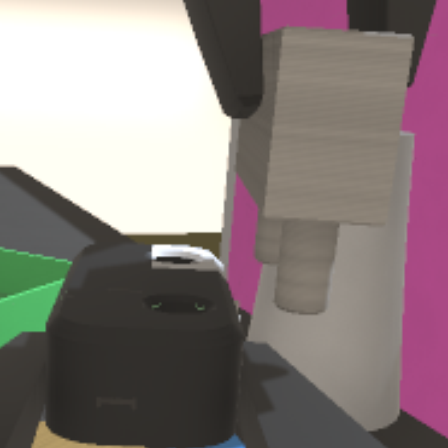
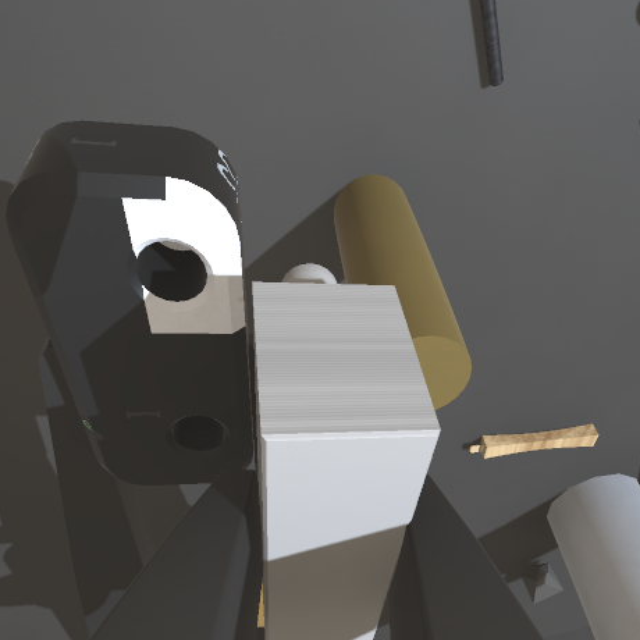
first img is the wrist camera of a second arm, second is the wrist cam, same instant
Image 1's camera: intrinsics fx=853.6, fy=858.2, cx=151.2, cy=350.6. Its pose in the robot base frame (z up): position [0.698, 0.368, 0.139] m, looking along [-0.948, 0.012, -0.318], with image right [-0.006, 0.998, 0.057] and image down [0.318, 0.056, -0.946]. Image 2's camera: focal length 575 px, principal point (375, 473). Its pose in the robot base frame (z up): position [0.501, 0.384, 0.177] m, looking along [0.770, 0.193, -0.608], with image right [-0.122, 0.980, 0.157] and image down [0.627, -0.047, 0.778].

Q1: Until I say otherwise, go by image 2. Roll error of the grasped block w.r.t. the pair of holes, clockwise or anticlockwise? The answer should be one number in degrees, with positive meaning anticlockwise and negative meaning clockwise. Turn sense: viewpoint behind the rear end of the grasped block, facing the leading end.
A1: -1
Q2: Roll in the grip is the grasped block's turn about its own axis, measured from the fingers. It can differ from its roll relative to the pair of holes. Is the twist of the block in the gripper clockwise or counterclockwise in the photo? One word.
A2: clockwise
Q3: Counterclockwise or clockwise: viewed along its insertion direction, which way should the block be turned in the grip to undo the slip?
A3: It should be turned counterclockwise in the grip.
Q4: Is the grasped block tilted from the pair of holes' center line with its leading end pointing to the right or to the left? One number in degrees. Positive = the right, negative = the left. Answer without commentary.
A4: -1
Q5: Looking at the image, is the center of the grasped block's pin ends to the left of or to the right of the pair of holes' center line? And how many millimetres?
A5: right, 17.8 mm
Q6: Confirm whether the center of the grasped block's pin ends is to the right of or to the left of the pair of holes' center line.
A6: right
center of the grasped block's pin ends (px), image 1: (286, 282)
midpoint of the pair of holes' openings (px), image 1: (176, 277)
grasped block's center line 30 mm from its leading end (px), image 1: (309, 88)
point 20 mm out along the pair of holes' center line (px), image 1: (183, 151)
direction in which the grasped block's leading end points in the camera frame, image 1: [-0.06, 0.95, 0.31]
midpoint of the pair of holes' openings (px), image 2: (187, 368)
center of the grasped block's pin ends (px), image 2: (304, 373)
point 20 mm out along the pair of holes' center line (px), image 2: (178, 469)
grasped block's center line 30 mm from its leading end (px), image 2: (324, 530)
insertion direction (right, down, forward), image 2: [-0.15, -0.78, 0.61]
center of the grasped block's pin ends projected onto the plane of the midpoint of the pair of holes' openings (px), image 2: (303, 372)
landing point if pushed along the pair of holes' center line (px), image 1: (286, 284)
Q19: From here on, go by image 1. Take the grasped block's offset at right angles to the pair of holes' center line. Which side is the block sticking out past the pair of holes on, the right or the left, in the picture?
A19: right
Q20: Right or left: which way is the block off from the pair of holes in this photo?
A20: It's off to the right.
